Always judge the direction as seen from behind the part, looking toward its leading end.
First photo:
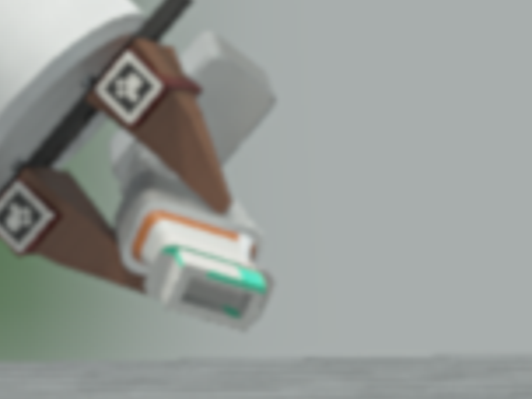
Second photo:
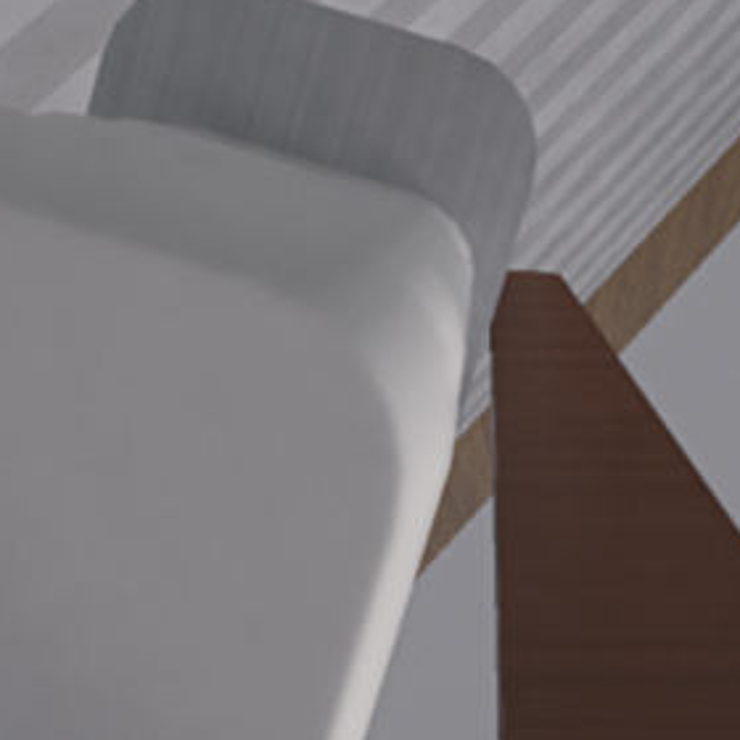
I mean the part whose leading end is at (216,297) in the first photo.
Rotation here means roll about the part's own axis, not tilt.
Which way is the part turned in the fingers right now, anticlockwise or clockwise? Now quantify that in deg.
Clockwise, 18°

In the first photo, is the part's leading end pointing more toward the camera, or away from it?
Toward

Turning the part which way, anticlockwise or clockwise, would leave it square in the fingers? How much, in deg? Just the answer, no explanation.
Anticlockwise, 18°
